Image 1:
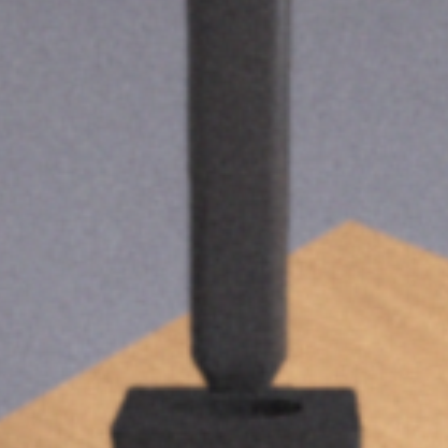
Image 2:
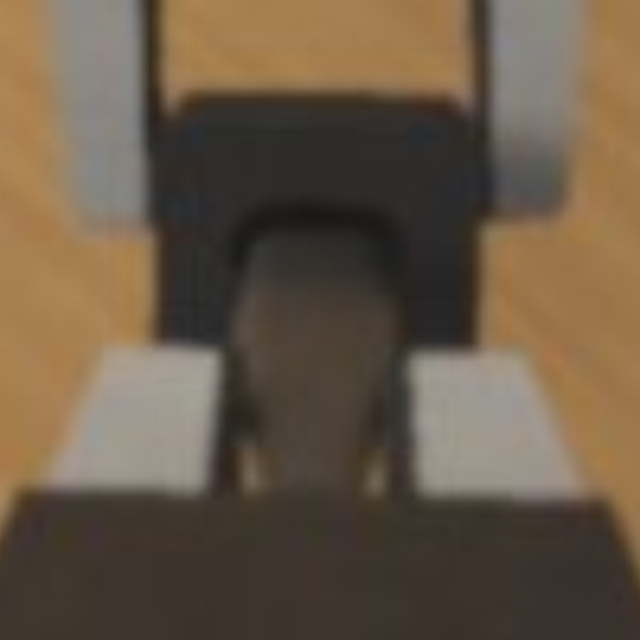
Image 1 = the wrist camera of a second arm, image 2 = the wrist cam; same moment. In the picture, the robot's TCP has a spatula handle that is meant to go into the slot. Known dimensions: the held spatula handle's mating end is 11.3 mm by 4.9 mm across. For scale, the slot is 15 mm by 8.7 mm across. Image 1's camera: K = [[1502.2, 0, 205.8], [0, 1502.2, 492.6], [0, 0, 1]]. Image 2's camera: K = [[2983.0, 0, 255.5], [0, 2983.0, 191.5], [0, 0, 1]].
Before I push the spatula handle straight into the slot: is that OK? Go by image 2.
Yes. It's lined up and straight, so guide it straight in.

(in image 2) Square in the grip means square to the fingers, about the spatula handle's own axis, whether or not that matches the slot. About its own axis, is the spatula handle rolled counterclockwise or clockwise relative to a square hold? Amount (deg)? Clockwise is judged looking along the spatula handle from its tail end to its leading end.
0°
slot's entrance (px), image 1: x=238, y=407
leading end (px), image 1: x=238, y=390
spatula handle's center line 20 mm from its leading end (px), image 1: x=238, y=216
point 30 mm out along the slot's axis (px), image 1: x=238, y=142
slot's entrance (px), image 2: x=317, y=254
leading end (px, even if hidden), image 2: x=317, y=257
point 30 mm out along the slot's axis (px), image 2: x=316, y=307
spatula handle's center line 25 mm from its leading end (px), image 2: x=316, y=301
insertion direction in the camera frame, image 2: [0.02, -0.11, 0.99]
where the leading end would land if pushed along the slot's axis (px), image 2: x=317, y=254
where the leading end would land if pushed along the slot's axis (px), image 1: x=238, y=407
